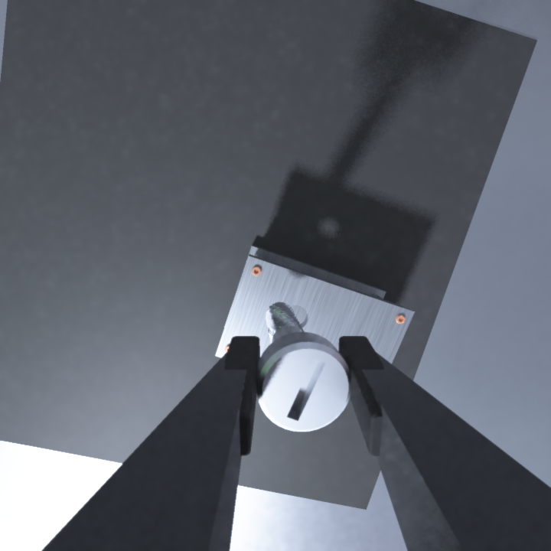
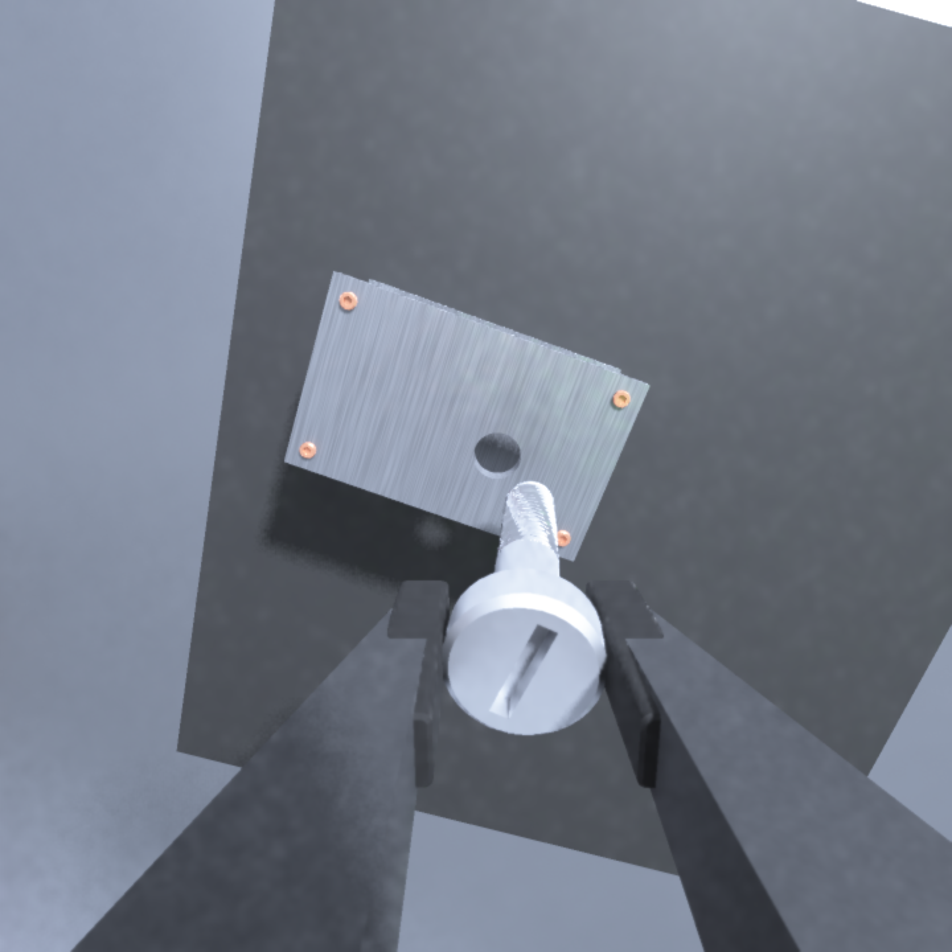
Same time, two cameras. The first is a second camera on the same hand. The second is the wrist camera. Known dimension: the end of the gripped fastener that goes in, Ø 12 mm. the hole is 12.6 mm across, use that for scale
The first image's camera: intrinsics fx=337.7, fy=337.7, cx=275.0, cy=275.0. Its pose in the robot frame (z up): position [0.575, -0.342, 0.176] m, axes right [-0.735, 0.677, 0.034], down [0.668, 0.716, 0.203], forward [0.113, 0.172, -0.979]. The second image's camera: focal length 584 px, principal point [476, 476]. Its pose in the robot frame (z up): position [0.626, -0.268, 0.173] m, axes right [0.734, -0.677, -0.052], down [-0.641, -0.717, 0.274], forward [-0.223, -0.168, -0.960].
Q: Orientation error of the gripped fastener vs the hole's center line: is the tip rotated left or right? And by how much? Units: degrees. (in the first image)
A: 3 degrees left
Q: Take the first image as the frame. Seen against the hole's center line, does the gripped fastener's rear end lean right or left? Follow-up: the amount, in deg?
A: 3 degrees right
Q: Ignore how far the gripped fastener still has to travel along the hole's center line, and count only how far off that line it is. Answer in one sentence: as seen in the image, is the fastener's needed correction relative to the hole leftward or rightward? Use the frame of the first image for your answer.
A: Its needed correction is rightward.
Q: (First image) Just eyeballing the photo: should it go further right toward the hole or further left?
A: It should go further right.
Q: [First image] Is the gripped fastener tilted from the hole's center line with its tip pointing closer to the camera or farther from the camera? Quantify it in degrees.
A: 2 degrees farther
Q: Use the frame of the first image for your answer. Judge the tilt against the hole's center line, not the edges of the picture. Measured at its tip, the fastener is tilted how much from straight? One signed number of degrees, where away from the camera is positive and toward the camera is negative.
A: +2°
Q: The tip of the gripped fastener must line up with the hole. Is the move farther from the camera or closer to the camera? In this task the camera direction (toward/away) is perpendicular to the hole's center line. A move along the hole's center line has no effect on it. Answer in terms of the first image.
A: farther
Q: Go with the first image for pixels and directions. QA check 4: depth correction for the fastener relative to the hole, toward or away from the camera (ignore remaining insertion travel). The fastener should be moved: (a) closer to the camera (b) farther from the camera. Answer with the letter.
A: b
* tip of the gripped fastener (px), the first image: [279, 315]
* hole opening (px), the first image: [294, 317]
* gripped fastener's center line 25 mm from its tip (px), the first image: [286, 335]
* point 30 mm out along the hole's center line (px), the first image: [301, 343]
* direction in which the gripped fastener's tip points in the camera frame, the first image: [-0.08, -0.16, 0.98]
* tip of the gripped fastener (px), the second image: [529, 504]
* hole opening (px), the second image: [497, 456]
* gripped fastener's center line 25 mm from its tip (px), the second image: [527, 549]
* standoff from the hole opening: 18 mm
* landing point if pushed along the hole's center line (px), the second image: [527, 482]
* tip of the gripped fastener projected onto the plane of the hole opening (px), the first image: [277, 303]
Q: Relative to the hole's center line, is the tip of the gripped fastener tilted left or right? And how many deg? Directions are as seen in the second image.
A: 3 degrees right
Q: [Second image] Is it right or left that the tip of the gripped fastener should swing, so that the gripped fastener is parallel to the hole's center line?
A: left
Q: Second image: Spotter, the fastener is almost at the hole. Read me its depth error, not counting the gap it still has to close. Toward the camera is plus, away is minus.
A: -8 mm
